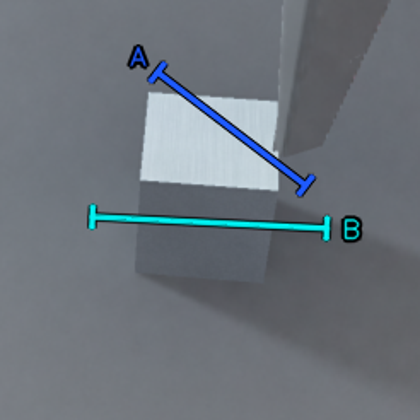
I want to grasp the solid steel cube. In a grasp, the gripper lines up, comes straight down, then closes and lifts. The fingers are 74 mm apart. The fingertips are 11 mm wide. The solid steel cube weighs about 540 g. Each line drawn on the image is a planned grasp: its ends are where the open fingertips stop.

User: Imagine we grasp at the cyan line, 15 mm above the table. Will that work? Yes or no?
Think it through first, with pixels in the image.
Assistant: Open fingertips: (92, 216) and (326, 228)
Way in: clear.
The fingers overlap it by 26 mm from their tips.
Width at the pads: 40 mm
Once gripped, the pads press on it head-on.
Weight: about 540 g
Center of mass: (205, 187), 10 mm horizontally from the middle of where it's gripped
The pads can hold that.
Answer: Yes
